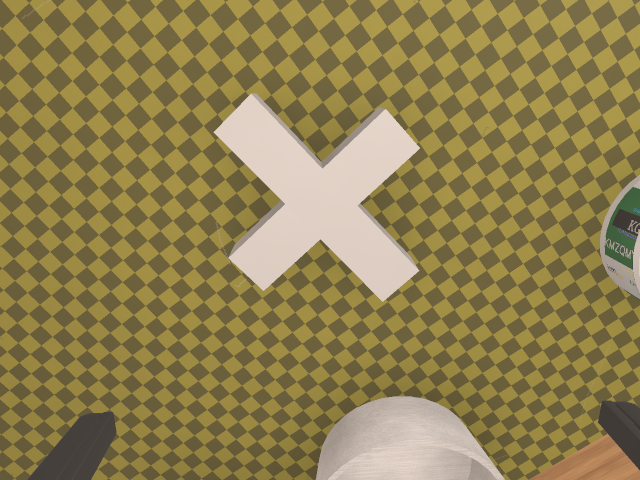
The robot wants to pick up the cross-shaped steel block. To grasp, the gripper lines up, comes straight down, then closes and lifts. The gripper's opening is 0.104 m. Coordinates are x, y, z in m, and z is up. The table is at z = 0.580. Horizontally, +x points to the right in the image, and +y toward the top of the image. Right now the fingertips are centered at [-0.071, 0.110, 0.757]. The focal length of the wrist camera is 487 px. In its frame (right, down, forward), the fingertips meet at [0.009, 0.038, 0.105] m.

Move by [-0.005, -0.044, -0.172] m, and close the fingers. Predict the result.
A finger catches its edge, and pushes it aside.

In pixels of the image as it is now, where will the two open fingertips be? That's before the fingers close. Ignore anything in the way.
[228, 291] and [408, 288]
